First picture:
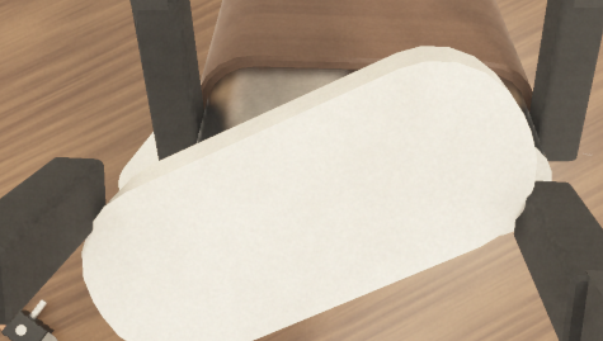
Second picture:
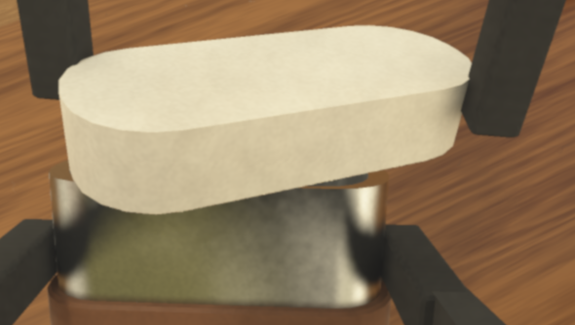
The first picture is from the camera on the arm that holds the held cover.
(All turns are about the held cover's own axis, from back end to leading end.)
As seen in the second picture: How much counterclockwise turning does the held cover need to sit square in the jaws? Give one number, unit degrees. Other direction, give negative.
-27.5
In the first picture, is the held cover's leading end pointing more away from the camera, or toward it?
Away
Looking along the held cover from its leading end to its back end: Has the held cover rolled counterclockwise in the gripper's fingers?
No
